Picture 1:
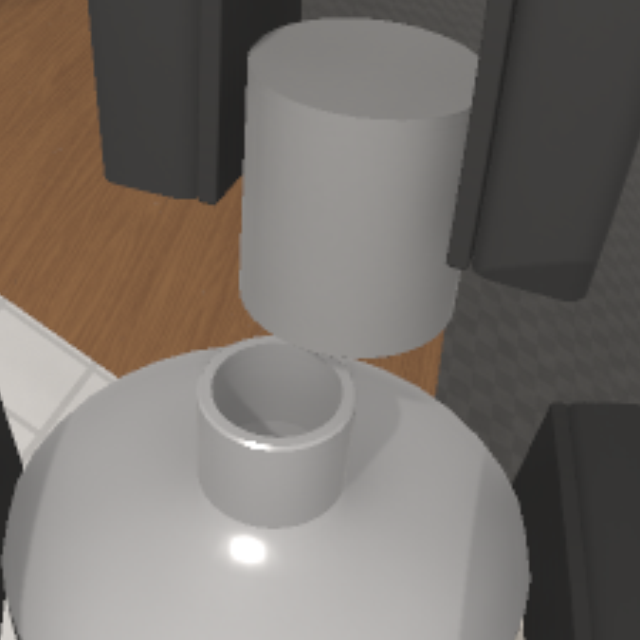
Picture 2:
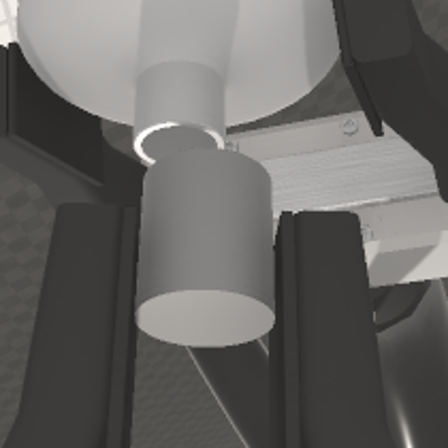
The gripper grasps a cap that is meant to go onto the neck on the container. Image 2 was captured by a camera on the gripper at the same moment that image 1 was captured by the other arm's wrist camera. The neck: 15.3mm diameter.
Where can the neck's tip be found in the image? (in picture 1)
(277, 388)
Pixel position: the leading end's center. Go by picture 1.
(346, 292)
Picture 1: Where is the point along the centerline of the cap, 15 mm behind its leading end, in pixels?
(362, 147)
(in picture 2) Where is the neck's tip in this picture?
(179, 146)
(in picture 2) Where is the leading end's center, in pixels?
(207, 183)
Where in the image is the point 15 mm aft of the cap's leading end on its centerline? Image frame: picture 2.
(205, 271)
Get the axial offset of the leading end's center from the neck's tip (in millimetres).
9.7 mm
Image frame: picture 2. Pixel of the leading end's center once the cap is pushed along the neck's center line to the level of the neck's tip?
(207, 130)
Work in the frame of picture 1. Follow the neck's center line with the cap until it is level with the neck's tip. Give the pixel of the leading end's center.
(338, 367)
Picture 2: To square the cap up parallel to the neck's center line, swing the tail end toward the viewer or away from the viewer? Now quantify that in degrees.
Away, 4.5°
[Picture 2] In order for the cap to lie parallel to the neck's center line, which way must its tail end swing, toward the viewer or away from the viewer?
Away
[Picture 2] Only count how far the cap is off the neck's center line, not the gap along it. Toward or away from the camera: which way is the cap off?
Toward the camera
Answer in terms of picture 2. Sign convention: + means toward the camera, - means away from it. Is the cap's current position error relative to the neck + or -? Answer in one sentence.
The error is +.
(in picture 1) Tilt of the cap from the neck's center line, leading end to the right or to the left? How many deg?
Left, 0.1°
